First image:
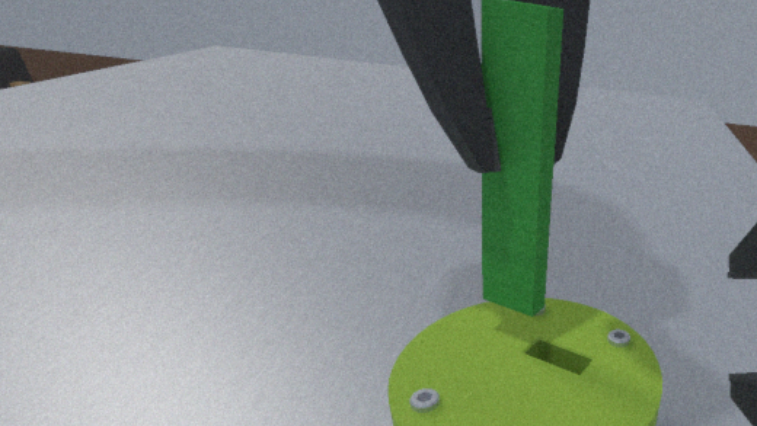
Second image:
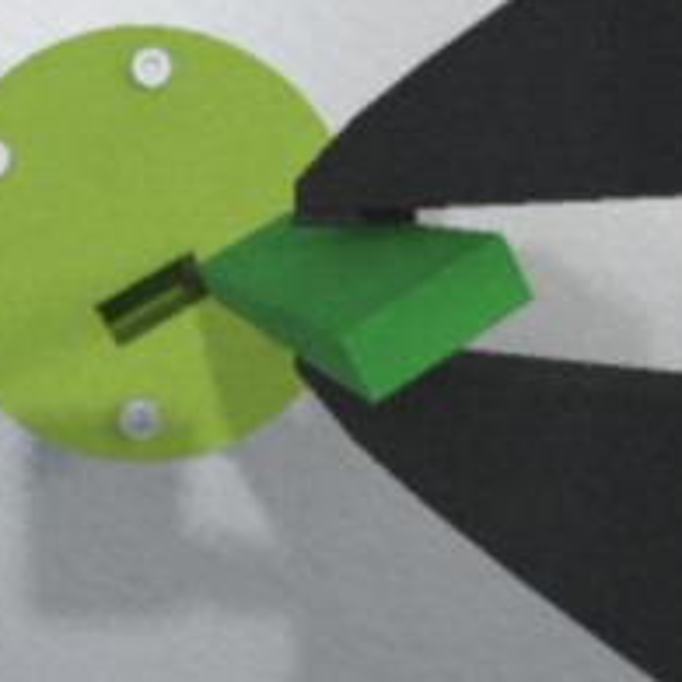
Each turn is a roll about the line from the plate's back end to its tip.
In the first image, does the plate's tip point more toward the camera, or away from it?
away
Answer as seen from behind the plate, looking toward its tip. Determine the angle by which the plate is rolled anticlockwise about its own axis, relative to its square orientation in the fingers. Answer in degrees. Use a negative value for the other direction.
30
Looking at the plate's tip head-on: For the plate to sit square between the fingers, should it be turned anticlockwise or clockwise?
anticlockwise
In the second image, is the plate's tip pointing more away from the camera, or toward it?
away
